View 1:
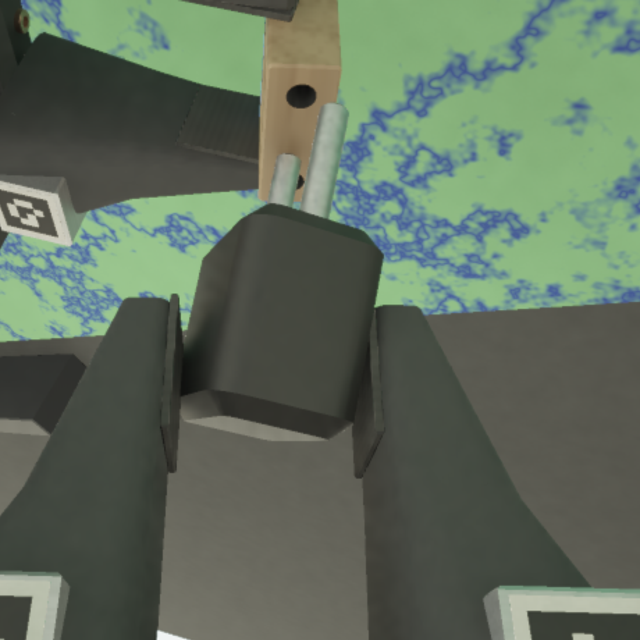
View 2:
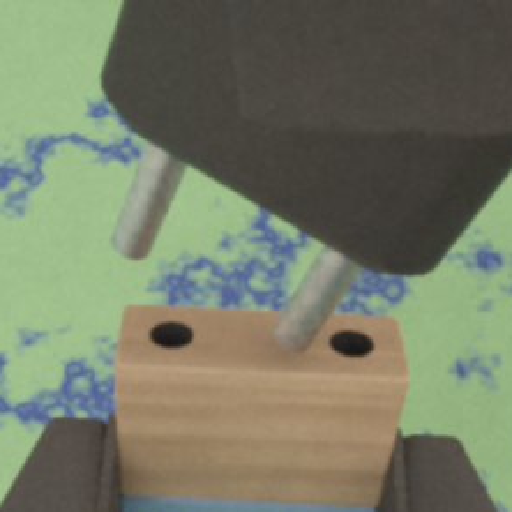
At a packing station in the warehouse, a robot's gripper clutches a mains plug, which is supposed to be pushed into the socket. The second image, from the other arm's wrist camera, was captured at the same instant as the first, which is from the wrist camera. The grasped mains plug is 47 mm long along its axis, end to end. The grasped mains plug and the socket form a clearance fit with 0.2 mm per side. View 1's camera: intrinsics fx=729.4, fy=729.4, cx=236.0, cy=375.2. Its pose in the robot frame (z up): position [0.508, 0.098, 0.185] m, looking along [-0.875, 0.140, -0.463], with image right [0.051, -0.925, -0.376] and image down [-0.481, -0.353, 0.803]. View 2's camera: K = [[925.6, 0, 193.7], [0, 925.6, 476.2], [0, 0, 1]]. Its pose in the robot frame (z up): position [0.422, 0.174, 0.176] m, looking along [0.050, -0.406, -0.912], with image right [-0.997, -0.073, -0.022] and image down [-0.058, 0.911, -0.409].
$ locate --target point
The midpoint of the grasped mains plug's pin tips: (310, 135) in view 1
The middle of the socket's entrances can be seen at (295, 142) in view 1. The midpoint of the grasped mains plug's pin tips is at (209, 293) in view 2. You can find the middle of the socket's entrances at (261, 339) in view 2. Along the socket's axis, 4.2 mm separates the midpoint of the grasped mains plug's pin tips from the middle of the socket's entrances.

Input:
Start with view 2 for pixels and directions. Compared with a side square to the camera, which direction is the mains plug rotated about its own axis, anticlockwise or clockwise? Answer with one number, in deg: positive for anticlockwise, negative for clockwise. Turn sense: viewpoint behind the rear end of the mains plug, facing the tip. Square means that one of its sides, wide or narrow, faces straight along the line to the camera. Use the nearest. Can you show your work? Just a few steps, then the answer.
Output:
Across its tip, its midline runs from (111, 237) to (306, 349)
Square to the camera, that would run from (110, 239) to (307, 346)
So it's rolled about 2° clockwise
Answer: -2
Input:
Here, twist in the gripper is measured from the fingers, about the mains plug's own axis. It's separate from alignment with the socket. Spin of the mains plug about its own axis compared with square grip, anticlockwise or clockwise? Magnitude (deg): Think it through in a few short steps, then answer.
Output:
Across its tip, its midline runs from (111, 237) to (306, 349)
Square in the fingers, that would run from (102, 256) to (311, 328)
So it's rolled about 16° clockwise
Answer: clockwise, 16°
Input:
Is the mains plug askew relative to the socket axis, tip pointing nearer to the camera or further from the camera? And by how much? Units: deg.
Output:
further, 10°
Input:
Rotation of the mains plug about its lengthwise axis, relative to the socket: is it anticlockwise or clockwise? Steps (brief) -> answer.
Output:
Across its tip, its midline runs from (111, 237) to (306, 349)
Matched to the socket, that would run from (102, 259) to (311, 326)
So it's rolled about 18° clockwise
Answer: clockwise
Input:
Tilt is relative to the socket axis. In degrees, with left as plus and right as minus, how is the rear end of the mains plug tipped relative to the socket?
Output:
-19°
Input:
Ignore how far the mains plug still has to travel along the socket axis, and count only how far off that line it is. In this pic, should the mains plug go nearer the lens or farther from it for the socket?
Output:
Nearer
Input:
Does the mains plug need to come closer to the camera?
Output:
Yes.
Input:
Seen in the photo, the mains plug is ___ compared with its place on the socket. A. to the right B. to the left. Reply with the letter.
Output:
B
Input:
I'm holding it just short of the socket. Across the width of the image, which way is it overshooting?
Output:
To the left.
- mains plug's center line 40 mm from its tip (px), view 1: (260, 381)
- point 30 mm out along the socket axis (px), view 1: (298, 291)
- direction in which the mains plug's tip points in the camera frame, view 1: [0.20, -0.97, 0.15]
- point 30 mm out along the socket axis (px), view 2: (290, 44)
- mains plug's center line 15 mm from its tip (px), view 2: (267, 183)
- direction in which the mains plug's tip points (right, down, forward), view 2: [-0.34, 0.52, 0.79]
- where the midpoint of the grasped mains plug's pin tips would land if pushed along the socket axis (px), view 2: (208, 326)
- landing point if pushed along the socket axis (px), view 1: (309, 116)
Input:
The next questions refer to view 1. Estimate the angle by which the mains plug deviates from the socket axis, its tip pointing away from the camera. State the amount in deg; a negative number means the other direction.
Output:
-18
